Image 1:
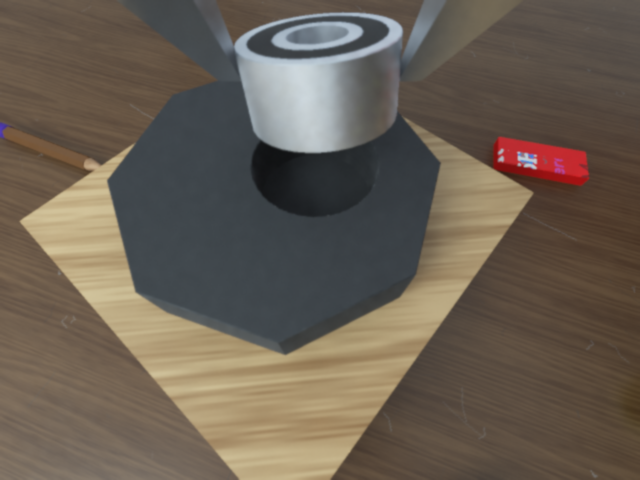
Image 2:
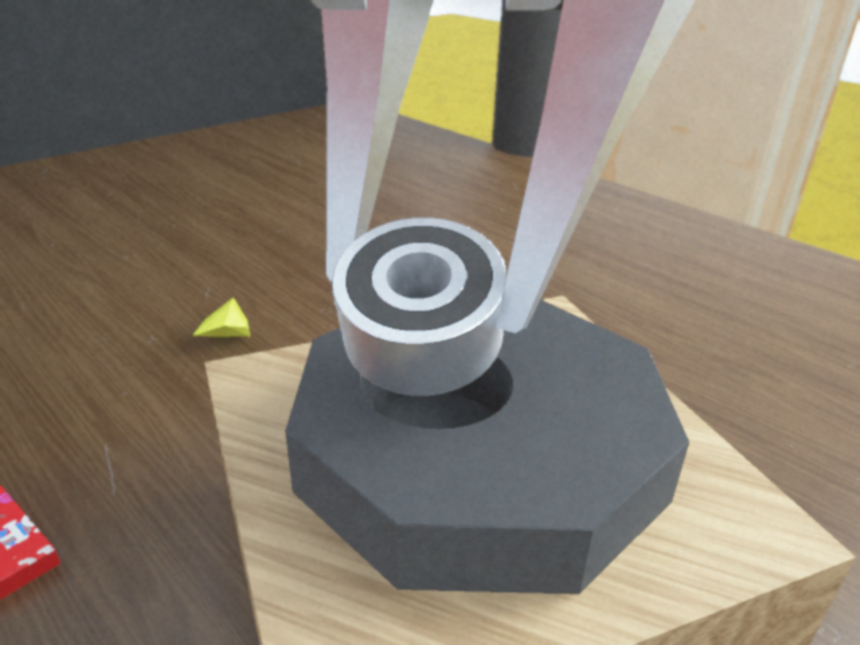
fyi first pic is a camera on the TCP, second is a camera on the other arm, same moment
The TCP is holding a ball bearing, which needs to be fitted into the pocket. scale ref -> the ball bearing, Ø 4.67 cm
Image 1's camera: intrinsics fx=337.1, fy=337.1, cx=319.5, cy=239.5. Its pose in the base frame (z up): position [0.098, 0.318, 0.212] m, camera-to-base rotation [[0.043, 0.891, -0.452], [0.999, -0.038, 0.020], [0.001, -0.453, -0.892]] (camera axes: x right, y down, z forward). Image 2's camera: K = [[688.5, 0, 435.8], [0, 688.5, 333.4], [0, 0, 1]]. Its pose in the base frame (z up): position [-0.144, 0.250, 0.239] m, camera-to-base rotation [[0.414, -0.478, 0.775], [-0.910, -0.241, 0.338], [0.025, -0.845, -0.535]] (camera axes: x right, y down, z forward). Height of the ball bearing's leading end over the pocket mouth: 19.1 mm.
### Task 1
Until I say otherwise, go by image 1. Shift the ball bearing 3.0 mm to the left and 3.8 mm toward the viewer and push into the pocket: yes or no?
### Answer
No. Swing the ball bearing's rear end 5 deg to the right and 18 deg toward the viewer, pivoting on its leading end. Then make that move, and slide it straight in.
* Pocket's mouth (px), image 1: [315, 161]
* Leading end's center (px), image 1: [323, 114]
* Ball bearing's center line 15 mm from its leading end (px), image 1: [319, 65]
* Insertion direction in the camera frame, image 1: [0.00, 0.45, 0.89]
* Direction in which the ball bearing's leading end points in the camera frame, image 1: [0.09, 0.70, 0.71]
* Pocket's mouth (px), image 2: [436, 379]
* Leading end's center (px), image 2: [423, 330]
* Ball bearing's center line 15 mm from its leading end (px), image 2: [420, 295]
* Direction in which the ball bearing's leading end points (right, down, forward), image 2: [0.03, 0.64, 0.77]
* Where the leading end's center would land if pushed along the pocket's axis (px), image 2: [422, 382]
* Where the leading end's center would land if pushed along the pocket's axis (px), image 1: [323, 153]
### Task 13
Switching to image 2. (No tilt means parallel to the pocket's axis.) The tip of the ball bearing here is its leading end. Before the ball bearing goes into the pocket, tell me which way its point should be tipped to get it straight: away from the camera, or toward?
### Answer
Toward
